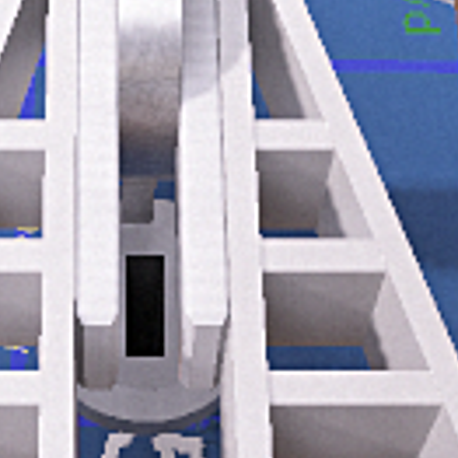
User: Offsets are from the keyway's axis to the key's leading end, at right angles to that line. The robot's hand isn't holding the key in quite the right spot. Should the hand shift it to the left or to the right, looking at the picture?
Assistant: It should shift it to the right.

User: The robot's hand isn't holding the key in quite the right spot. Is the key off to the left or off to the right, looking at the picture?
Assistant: It's off to the left.

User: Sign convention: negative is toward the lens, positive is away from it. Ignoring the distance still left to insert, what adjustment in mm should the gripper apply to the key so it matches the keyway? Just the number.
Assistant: -7.0

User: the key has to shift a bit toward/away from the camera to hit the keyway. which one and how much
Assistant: toward, 7.0 mm

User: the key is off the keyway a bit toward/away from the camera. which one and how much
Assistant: away, 7.0 mm

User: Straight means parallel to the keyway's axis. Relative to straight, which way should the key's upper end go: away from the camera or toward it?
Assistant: Its upper end should go away from the camera.

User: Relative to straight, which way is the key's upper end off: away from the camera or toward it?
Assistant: Its upper end is off toward the camera.

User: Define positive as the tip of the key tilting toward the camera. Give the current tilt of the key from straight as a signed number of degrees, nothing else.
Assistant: -4
